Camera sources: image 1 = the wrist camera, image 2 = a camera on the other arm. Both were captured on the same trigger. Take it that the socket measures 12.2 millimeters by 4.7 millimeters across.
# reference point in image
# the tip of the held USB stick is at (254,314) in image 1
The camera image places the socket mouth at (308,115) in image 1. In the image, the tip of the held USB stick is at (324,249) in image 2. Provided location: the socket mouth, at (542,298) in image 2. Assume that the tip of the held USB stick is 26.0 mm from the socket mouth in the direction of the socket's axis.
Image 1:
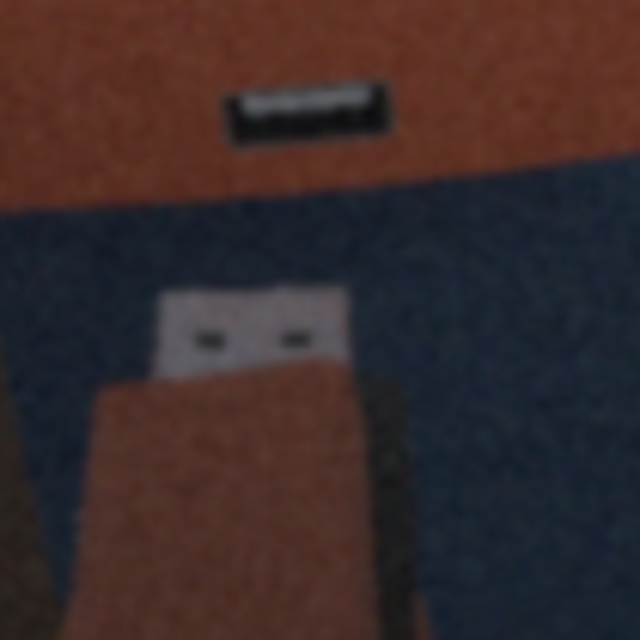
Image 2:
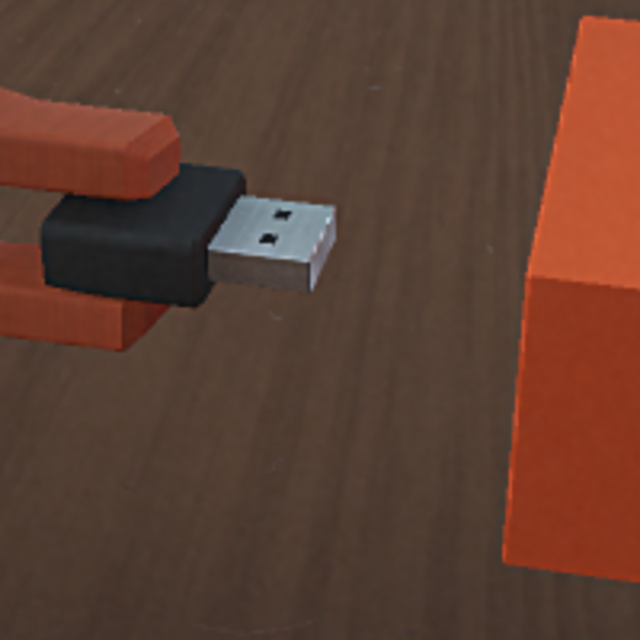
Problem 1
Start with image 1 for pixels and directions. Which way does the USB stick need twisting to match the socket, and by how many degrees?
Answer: Counterclockwise, 4°
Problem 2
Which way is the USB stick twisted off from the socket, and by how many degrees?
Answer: Clockwise, 4°
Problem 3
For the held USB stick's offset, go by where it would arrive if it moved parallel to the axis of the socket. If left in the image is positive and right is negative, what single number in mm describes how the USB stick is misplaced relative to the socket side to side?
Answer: +4.0 mm
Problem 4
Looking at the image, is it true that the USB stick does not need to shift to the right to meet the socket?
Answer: No
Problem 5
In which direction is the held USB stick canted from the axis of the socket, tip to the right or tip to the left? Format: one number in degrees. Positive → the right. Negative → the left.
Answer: 0
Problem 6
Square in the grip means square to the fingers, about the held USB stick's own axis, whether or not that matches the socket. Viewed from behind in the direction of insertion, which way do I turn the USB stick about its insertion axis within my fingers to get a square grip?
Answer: Anticlockwise
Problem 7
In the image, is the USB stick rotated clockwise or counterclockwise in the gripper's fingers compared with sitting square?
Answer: clockwise
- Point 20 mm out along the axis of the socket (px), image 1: (313,265)
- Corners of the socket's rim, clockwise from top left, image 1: (225,97), (385,82), (390,131), (232,145)
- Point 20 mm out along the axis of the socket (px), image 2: (366,276)
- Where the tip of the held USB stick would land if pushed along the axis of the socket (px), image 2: (546,276)
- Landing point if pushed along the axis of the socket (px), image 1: (256,113)
